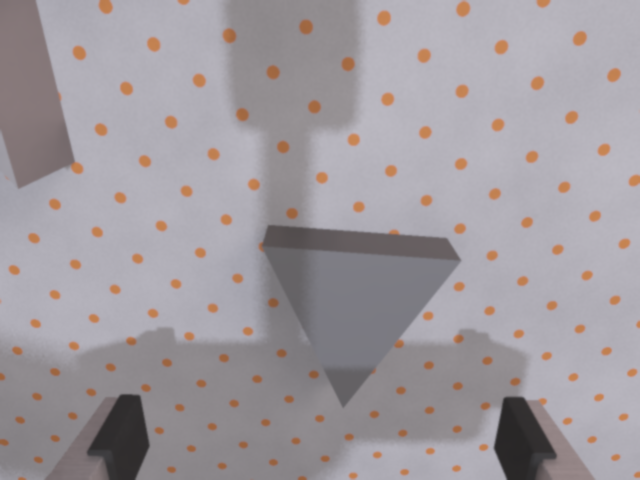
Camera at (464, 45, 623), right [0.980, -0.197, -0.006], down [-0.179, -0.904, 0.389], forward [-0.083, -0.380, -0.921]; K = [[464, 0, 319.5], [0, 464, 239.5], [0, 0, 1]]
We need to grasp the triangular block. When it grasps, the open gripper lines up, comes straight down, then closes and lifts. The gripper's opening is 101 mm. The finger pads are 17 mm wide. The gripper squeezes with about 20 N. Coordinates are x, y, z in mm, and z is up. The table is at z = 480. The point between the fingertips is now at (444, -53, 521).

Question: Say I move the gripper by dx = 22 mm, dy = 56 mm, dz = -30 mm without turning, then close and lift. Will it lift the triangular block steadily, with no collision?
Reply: No

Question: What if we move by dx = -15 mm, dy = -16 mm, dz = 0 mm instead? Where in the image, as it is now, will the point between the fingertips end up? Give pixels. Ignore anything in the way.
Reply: (282, 469)

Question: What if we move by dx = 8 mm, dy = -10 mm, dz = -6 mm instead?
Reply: (352, 429)
